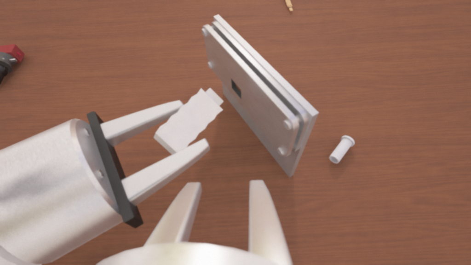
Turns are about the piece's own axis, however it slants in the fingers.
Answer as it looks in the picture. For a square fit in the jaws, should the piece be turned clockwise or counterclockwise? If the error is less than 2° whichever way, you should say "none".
Counterclockwise
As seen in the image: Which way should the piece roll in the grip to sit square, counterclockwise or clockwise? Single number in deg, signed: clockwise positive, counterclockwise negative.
-32
